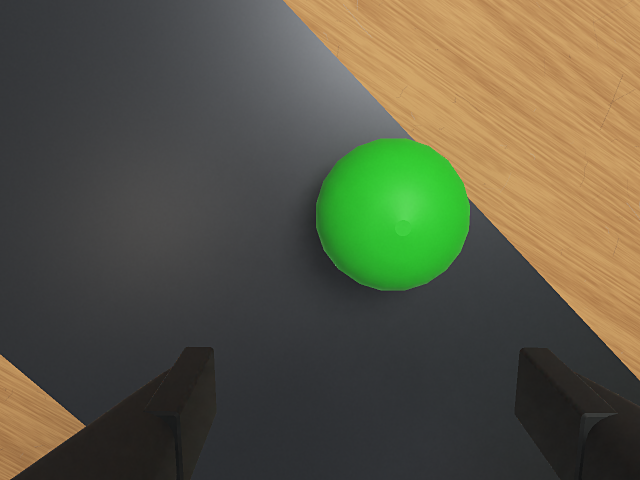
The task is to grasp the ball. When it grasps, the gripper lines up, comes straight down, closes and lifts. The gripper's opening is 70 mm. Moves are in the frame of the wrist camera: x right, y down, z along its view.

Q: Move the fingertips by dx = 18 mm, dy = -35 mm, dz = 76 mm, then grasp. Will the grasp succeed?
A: No
